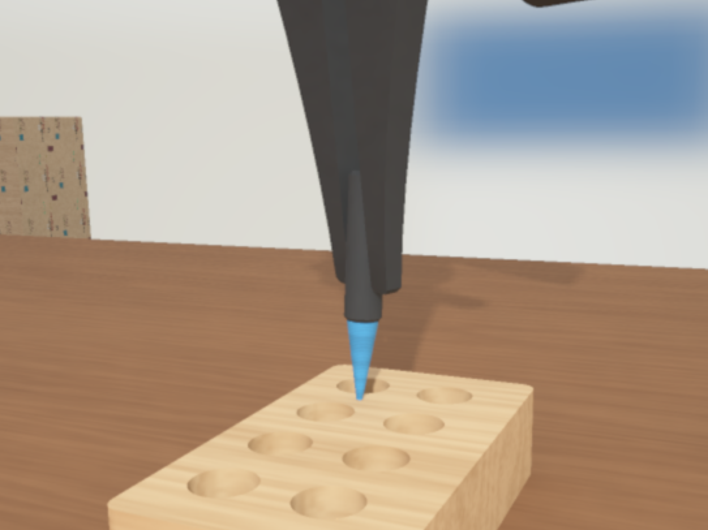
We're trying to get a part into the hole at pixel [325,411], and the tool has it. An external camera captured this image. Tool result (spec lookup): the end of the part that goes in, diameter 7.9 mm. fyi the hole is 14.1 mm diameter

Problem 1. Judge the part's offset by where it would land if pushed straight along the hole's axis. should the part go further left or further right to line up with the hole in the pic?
further left

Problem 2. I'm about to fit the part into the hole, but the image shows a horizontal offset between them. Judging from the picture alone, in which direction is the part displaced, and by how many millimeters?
Right, 8.3 mm.

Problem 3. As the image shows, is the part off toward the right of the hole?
Yes

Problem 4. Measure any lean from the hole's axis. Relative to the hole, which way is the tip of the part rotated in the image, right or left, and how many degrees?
Left, 3 degrees

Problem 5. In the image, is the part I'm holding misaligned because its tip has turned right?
No

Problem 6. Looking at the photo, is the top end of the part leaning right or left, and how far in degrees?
Right, 3°

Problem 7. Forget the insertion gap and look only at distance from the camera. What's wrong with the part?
Too far from the camera.

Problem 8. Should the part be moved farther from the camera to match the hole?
No

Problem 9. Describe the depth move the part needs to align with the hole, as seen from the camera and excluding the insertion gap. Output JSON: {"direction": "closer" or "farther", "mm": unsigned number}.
{"direction": "closer", "mm": 8.4}
